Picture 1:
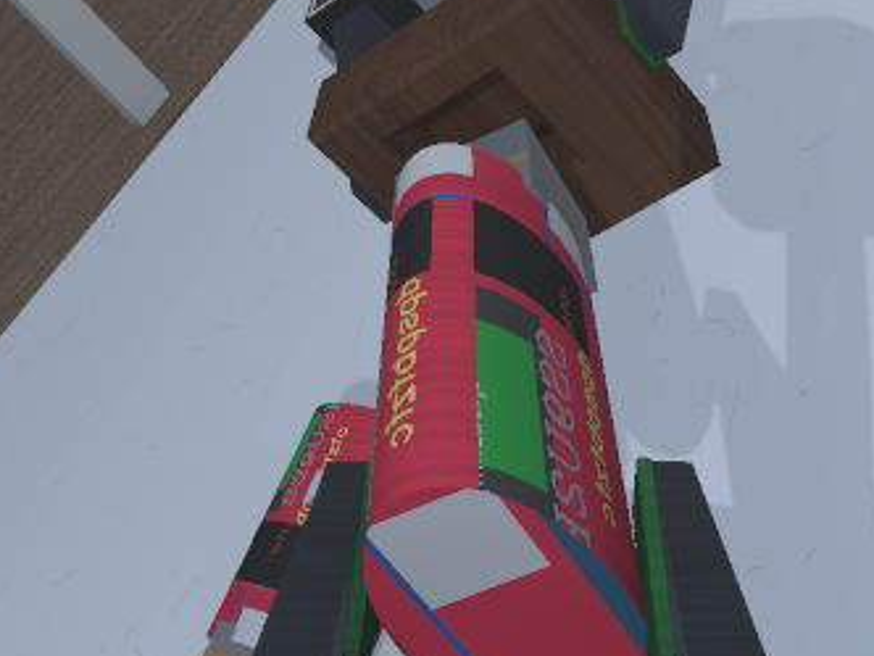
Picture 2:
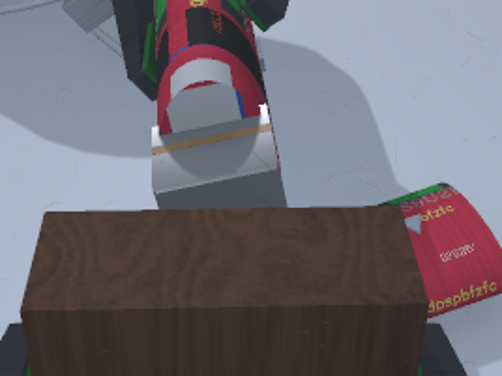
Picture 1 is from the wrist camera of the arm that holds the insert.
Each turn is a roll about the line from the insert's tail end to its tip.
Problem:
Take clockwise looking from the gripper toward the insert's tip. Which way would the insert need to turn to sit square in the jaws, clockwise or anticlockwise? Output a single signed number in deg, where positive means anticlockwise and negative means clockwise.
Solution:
-27
